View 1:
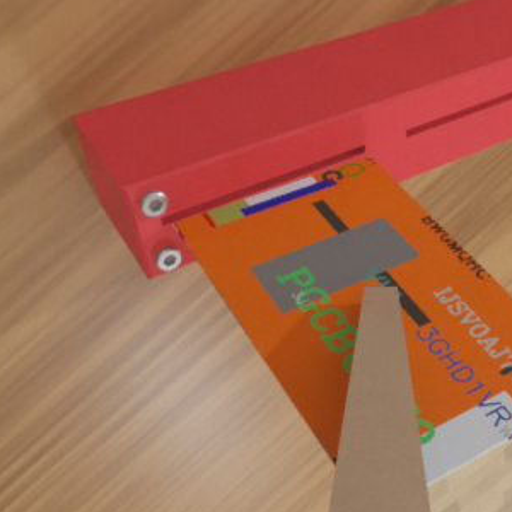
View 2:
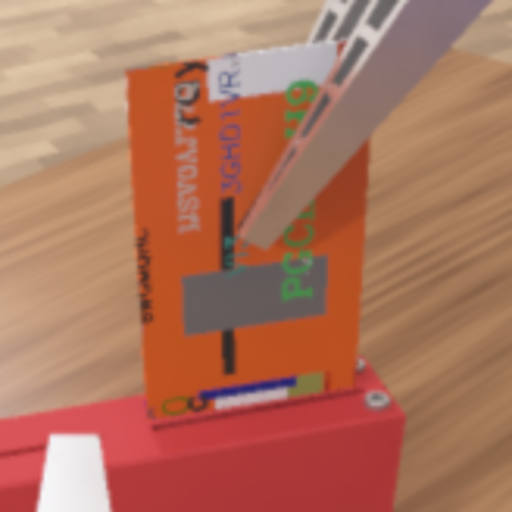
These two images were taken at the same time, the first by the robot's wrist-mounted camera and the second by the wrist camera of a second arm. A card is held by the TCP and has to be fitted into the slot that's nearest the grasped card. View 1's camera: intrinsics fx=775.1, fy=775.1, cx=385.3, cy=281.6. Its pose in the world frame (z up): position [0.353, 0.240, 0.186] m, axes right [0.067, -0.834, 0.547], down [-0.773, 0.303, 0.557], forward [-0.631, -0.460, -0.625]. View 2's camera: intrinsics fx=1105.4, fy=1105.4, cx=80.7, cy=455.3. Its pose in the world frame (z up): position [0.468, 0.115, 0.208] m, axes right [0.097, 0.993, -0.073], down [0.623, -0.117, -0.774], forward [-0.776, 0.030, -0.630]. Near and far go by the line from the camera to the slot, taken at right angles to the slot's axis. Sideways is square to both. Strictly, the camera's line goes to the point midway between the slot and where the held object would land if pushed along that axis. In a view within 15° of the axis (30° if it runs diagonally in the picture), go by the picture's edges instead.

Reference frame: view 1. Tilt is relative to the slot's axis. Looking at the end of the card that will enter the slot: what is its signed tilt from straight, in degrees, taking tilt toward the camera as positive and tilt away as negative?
4°
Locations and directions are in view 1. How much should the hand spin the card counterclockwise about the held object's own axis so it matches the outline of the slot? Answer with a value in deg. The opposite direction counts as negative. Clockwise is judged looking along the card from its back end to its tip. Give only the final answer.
1
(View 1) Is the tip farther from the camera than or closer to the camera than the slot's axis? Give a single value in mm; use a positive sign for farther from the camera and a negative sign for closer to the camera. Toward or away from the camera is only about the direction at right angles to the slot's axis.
2.0
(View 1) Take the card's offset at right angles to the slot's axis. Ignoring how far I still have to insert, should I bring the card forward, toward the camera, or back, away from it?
I should bring it forward.
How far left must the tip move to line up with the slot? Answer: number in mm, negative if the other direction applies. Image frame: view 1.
0.5
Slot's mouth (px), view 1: (269, 183)
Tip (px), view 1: (277, 188)
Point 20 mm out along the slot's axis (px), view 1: (308, 225)
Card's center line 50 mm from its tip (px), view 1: (388, 320)
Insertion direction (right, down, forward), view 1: [-0.55, -0.56, 0.62]
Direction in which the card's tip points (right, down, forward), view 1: [-0.54, -0.62, 0.56]
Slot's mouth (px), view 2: (259, 409)
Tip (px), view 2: (251, 402)
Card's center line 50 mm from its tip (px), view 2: (251, 215)
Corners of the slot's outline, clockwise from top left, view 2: (151, 425), (361, 387), (365, 393), (153, 430)
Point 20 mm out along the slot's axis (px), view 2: (261, 342)
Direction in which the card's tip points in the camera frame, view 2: [0.09, 0.82, 0.56]
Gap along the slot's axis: 1.2 mm
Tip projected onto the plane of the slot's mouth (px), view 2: (251, 406)
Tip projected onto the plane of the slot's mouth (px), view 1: (275, 186)
